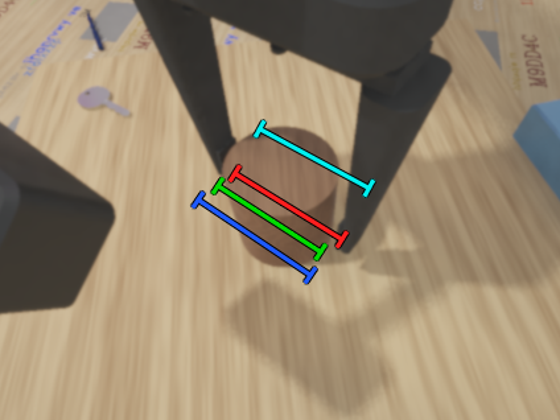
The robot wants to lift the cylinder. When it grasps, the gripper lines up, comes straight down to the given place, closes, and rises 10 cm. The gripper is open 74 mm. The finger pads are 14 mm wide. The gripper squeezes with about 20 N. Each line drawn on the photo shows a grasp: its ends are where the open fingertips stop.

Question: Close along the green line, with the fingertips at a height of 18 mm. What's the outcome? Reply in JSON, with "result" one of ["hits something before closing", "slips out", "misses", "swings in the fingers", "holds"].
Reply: {"result": "holds"}
